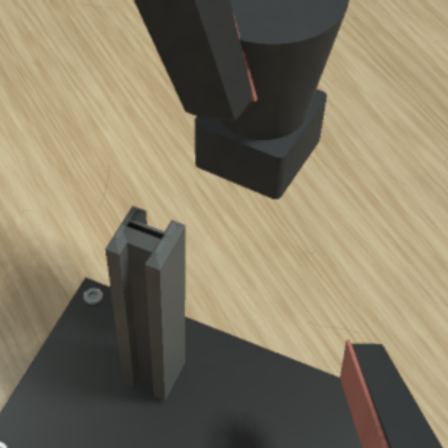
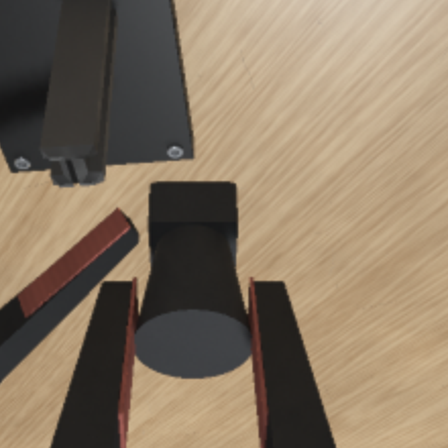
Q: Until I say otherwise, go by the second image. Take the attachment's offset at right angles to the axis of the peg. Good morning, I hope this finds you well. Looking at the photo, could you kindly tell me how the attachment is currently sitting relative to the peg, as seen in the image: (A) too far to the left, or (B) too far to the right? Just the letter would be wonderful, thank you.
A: B
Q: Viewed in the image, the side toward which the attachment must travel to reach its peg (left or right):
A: Left
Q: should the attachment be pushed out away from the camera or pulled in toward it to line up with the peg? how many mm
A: pulled in toward the camera, 7.3 mm
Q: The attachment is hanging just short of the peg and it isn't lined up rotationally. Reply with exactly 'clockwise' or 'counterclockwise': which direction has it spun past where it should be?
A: clockwise
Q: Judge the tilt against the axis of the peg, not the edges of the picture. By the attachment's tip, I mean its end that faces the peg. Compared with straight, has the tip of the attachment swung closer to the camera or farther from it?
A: farther
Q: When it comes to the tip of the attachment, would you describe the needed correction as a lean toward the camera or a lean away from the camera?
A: Toward
